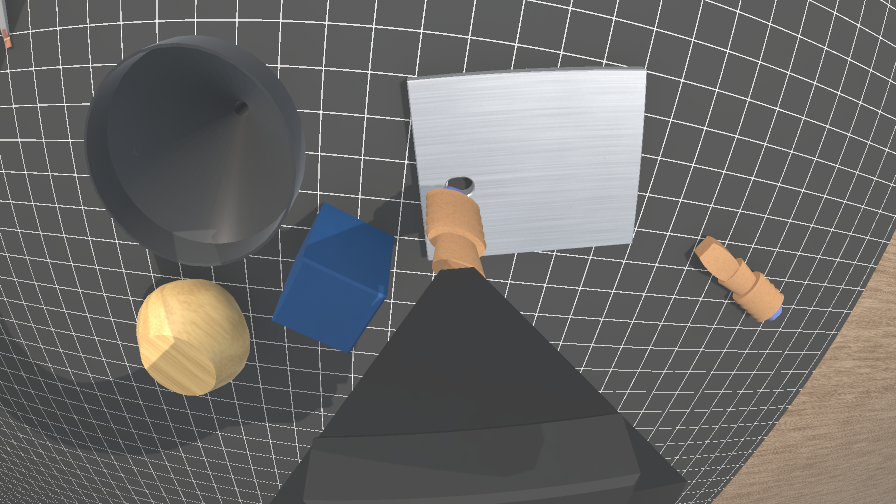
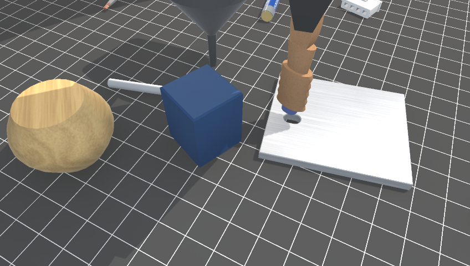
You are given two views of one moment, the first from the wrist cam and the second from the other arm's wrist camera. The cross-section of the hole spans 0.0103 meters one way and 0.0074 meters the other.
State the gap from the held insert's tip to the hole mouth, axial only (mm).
6.9 mm
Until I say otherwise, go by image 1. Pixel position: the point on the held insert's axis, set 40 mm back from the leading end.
(458, 259)
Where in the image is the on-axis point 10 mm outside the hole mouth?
(461, 199)
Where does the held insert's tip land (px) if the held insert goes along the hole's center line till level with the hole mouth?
(451, 188)
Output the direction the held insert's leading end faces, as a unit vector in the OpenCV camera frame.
[-0.03, -0.54, 0.84]
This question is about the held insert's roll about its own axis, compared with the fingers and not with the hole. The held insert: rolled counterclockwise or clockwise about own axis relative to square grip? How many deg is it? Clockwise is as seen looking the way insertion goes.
clockwise, 28.5 degrees
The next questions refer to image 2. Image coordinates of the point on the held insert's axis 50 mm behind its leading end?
(303, 37)
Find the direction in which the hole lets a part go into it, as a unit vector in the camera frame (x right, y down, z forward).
[-0.01, 0.64, 0.77]
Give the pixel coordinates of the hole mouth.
(292, 118)
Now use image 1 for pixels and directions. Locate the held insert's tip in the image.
(452, 196)
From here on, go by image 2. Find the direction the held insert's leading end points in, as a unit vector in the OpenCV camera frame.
[-0.01, 0.64, 0.77]
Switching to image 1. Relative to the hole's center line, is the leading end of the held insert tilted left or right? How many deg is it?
0.0 degrees
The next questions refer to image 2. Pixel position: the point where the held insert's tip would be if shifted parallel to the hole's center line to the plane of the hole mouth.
(287, 117)
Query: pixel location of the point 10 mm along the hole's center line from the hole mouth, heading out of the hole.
(294, 106)
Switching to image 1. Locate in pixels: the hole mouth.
(459, 187)
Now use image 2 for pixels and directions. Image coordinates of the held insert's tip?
(289, 109)
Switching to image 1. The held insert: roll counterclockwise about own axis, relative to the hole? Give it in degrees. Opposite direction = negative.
-28.5
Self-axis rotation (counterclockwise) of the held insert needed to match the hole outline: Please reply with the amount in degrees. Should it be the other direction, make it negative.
28.5
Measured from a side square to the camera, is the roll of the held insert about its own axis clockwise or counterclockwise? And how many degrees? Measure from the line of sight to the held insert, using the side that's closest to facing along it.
clockwise, 28.5 degrees
